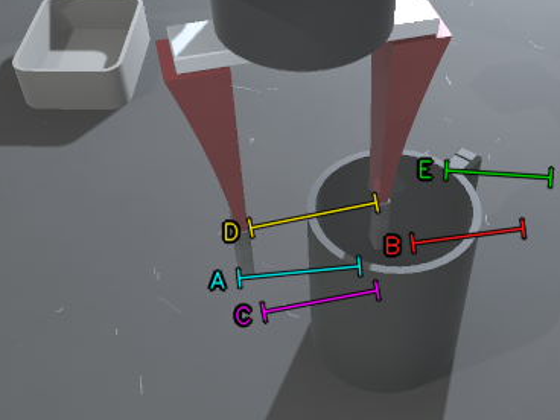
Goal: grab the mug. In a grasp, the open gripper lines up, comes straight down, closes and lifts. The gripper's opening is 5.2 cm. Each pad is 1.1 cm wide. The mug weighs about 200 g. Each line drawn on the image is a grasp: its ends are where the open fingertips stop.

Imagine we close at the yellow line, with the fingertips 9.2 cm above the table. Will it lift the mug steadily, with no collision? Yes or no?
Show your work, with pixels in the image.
Open fingertips: (250, 228) and (376, 202)
Way in: clear.
Between the pads: nothing. They close 0.5 cm short of it.
Answer: No
